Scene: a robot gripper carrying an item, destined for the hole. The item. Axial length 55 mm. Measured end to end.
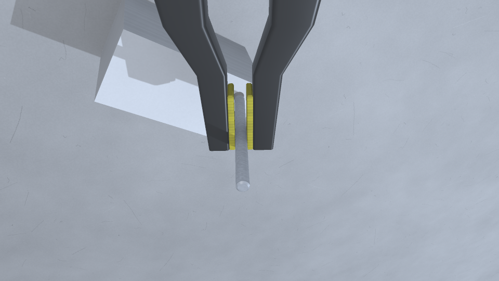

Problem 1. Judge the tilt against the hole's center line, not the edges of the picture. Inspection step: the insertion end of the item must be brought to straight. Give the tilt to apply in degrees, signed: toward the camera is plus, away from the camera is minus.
9°

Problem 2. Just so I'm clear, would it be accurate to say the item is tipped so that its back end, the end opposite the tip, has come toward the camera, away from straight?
Yes

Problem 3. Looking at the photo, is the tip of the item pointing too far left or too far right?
It's pointing too far right.
